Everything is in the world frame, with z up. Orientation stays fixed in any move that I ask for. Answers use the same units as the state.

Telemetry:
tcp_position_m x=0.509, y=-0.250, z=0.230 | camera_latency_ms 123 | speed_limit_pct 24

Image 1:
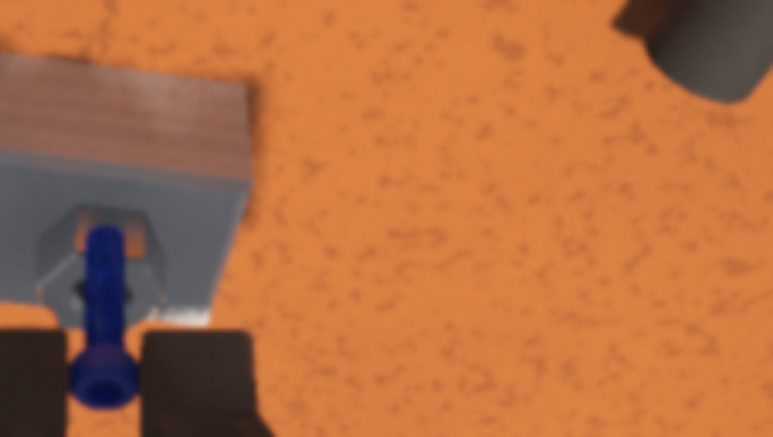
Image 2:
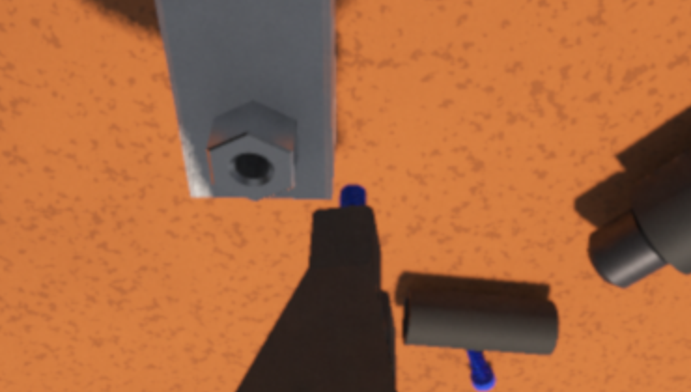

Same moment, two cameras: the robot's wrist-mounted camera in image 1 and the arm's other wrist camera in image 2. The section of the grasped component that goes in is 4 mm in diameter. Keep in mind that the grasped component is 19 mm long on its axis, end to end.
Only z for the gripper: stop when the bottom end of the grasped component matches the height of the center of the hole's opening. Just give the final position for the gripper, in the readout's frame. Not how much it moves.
x=0.509, y=-0.250, z=0.224
